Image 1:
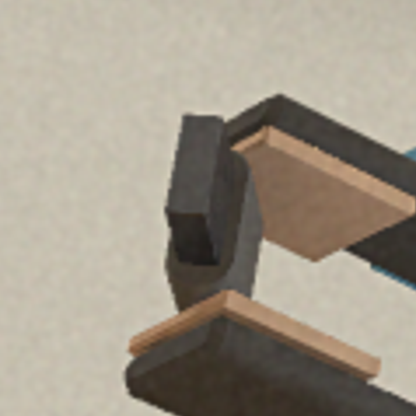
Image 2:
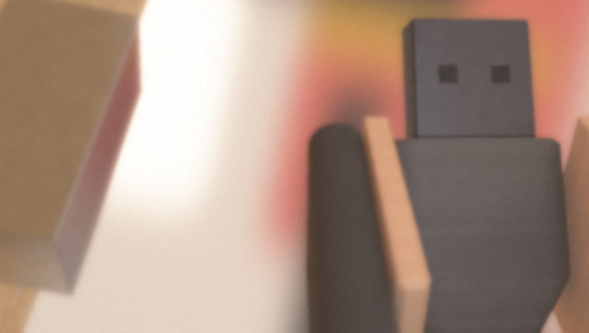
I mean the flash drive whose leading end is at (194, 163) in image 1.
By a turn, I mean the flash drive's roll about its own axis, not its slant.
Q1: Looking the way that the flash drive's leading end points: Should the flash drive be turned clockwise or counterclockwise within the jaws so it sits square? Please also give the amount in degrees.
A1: Counterclockwise, 4°
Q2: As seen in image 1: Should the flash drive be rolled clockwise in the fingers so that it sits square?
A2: Yes
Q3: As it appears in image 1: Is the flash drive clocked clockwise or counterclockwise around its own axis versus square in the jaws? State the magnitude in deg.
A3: Counterclockwise, 4°
